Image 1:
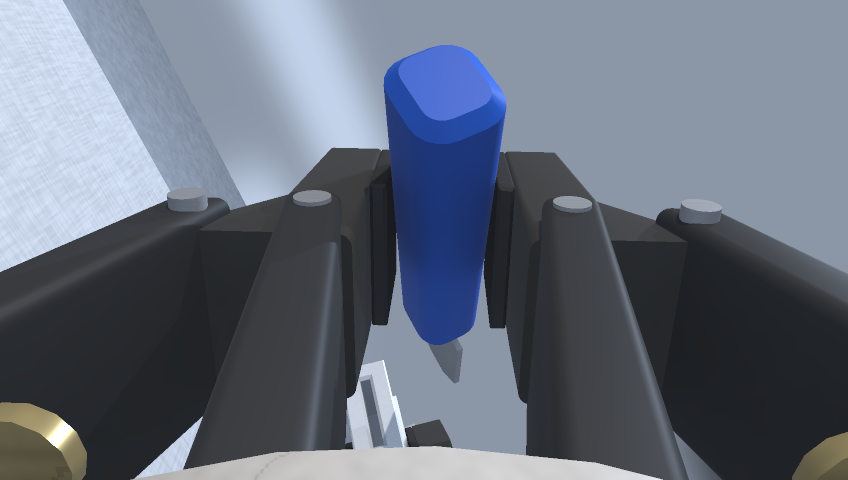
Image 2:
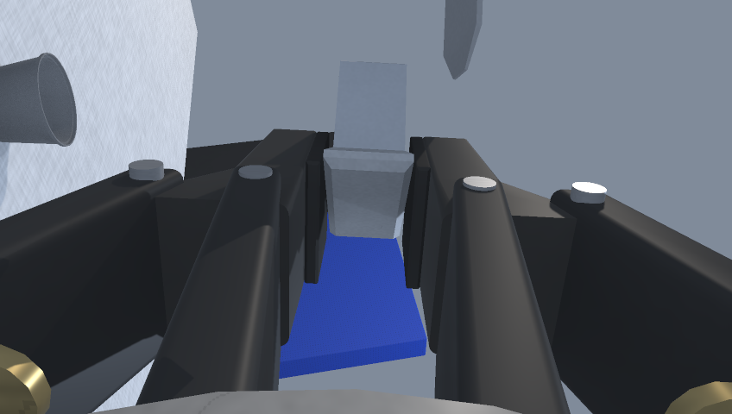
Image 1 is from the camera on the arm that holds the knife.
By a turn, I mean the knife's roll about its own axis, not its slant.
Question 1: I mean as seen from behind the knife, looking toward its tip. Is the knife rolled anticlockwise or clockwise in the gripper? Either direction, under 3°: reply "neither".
Anticlockwise
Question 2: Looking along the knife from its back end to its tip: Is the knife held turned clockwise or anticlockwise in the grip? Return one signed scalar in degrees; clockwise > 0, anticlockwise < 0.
-29
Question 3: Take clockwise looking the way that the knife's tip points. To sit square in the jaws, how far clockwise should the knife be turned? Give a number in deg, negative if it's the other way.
29
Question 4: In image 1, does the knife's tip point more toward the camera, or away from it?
Away
